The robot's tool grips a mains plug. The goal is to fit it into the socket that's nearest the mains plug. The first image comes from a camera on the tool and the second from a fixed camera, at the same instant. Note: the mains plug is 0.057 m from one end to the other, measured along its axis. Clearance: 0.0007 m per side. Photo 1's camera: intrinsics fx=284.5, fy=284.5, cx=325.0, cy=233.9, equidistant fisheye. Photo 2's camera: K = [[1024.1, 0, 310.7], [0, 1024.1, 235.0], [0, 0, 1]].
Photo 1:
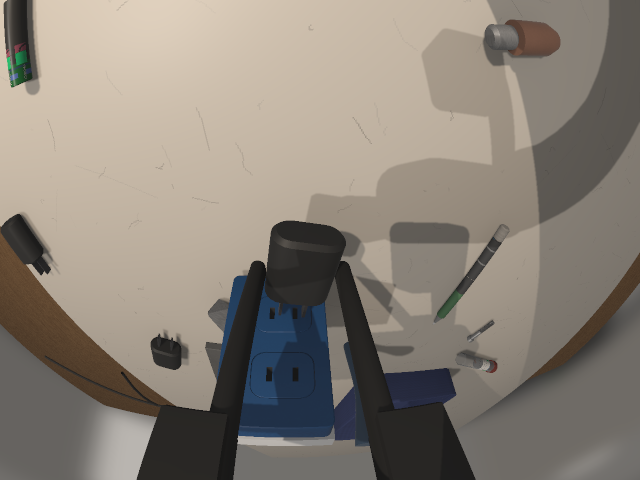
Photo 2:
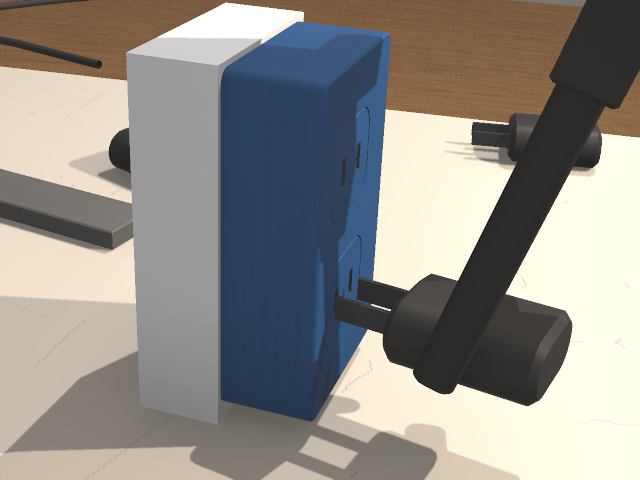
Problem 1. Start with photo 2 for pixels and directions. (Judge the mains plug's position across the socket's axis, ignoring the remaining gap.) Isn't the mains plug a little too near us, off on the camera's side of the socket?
Yes

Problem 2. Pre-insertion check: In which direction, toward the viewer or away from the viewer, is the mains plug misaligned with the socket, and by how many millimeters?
Toward the viewer, 4.3 mm

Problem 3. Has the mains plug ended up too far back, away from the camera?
No

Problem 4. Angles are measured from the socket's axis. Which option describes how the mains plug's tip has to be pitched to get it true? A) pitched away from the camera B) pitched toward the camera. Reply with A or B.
B

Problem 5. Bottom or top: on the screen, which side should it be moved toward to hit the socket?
top

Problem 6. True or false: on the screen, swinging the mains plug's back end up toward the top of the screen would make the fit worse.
False

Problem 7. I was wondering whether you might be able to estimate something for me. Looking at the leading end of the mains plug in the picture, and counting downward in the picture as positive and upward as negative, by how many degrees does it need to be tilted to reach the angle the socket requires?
+5°
